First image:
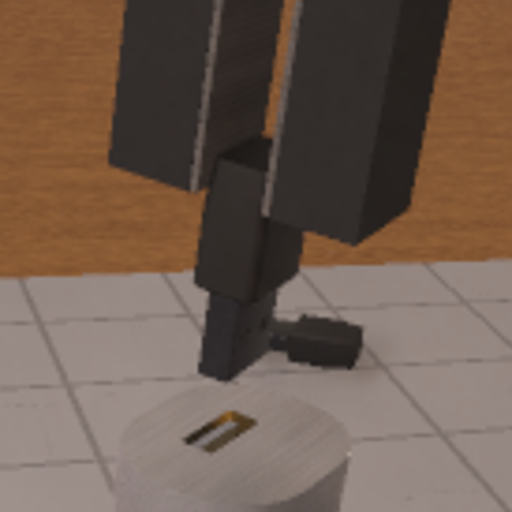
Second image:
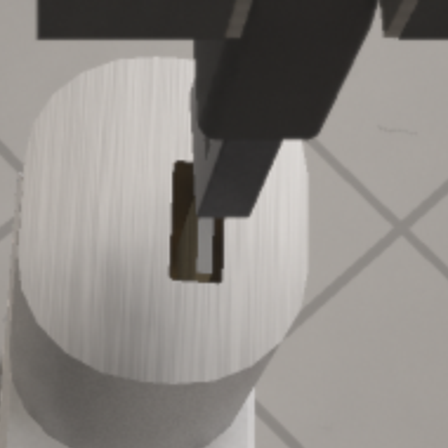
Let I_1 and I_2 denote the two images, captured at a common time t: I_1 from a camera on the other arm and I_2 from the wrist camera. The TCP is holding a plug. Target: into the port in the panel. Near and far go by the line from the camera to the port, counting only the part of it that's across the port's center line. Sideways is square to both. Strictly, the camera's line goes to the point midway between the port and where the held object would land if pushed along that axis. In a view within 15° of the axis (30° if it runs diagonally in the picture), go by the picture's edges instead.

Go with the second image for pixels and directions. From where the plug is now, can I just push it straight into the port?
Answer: Not yet. Turn the plug 4° clockwise, as seen from its rear end. Then slide it straight in.
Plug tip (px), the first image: [233, 363]
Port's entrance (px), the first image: [221, 431]
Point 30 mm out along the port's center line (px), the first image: [253, 224]
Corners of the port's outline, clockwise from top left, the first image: [180, 440], [230, 409], [260, 422], [211, 454]
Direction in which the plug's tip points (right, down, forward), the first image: [-0.18, 0.87, 0.46]
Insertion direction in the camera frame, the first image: [-0.18, 0.87, 0.46]
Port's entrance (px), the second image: [197, 221]
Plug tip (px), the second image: [219, 155]
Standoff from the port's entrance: 10 mm
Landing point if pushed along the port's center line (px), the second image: [195, 221]
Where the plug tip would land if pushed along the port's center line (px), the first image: [222, 431]
